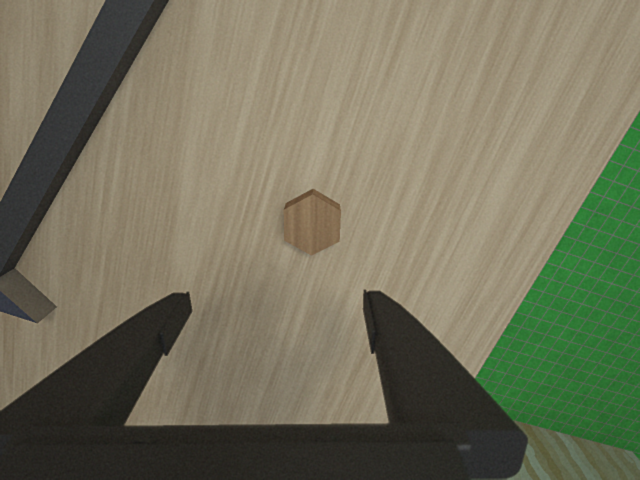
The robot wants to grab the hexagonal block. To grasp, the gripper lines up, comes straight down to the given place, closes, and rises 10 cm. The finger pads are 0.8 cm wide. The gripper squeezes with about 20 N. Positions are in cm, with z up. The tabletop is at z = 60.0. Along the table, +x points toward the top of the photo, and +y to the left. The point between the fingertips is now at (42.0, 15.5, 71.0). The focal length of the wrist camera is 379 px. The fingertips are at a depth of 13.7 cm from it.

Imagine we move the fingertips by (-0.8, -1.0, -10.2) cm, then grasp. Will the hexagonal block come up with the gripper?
Yes.

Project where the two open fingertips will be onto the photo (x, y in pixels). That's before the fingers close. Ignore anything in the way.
(261, 224) and (362, 223)

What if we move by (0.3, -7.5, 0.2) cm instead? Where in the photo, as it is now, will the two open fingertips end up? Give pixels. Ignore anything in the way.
(400, 298) and (576, 296)

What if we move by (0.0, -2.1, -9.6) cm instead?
(276, 215) and (380, 214)

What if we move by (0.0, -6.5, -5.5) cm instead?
(356, 242) and (482, 241)

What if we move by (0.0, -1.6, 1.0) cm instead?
(230, 316) and (415, 314)

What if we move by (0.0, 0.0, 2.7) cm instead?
(162, 349) and (372, 347)

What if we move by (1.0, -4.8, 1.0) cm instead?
(324, 290) and (514, 288)

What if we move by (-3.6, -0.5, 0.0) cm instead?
(215, 379) and (371, 378)

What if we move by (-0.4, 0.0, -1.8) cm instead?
(206, 285) and (357, 283)
